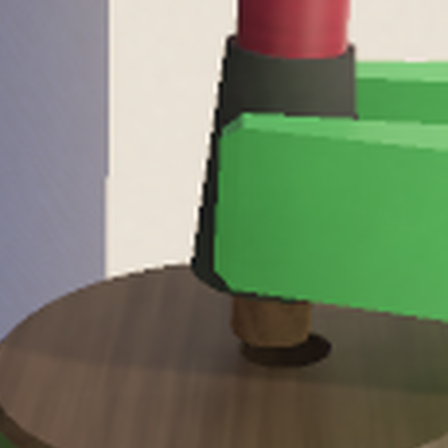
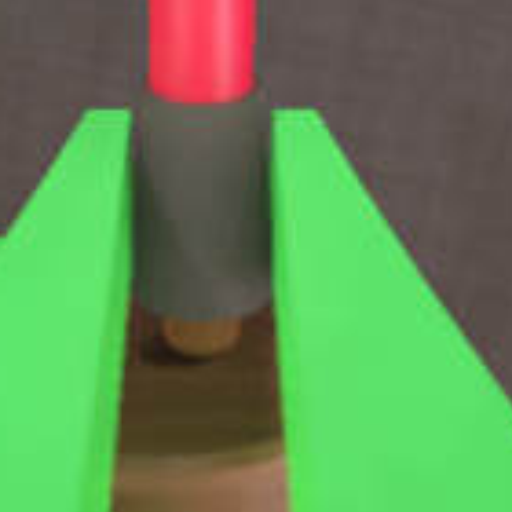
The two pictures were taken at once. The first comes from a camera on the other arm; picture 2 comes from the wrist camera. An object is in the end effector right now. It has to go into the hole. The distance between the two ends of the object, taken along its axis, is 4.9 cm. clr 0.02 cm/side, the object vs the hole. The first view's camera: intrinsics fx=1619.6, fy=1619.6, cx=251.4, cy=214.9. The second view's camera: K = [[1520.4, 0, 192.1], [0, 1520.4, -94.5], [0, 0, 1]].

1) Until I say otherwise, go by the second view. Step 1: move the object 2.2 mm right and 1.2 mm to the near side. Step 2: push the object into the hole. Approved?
No. That move goes the wrong way. Tilt the object's rear end 4.8° to the far side, pivoting on its tip. Shift the object 2.2 mm left and 1.2 mm to the near side. Then guide it straight in.
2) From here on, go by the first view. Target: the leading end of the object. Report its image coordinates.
(270, 331)
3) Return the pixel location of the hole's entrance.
(285, 348)
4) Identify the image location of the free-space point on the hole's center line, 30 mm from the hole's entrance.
(280, 2)
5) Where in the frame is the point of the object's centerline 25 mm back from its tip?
(290, 49)
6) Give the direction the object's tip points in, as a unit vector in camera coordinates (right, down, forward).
[-0.06, 0.94, 0.34]
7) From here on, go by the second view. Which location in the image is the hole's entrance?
(178, 346)
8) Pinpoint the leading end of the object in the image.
(201, 334)
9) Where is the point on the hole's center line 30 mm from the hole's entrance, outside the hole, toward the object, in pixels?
(172, 35)
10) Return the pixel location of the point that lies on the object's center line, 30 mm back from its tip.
(201, 34)
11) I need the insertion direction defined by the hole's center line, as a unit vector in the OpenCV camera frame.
[0.01, 0.98, 0.21]
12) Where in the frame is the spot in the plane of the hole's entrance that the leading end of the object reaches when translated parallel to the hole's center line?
(201, 339)
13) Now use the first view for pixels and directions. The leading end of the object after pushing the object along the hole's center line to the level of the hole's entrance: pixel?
(270, 337)
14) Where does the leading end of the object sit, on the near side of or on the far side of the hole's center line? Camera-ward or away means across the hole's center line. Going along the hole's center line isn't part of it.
far side
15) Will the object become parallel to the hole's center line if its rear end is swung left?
yes
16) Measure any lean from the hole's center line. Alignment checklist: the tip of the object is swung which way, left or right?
left
